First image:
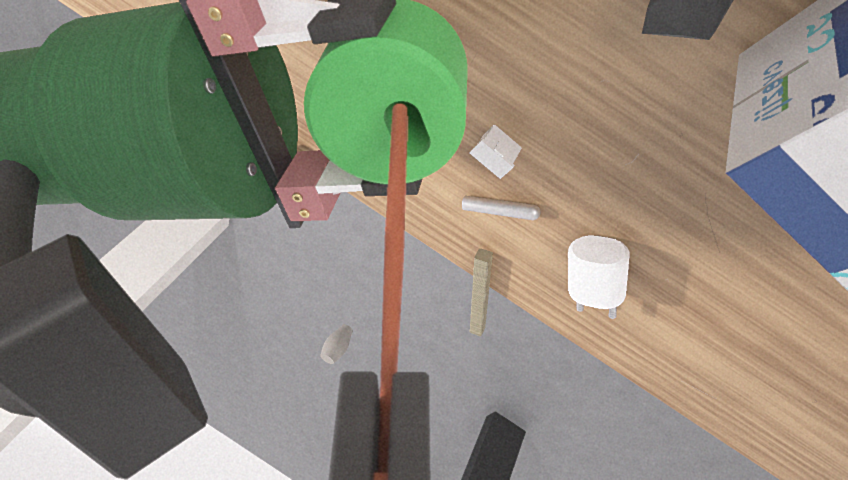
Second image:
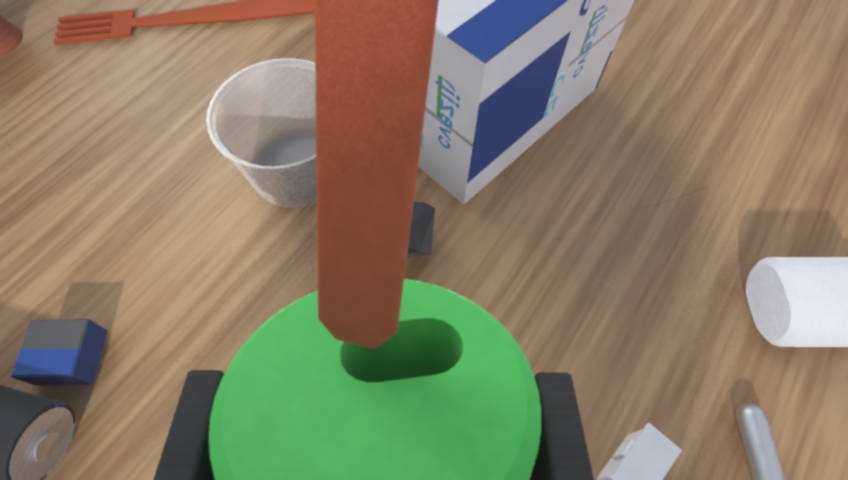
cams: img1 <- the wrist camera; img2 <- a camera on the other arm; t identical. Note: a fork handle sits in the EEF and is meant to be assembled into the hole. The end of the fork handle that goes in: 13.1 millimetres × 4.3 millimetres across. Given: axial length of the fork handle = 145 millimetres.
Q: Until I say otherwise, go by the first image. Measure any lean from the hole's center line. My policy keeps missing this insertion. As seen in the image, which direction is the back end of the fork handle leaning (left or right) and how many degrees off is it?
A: Right, 6 degrees
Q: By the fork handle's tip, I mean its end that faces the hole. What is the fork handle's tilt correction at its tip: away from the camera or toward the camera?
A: The tip needs 5° away from the camera.
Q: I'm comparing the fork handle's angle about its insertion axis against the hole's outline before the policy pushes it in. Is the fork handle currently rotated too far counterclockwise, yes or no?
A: No.
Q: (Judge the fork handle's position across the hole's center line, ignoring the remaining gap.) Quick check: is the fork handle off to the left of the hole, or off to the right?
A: It's off to the left.
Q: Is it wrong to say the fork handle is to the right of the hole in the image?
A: Yes
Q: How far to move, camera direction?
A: 6.6 mm away from the camera.
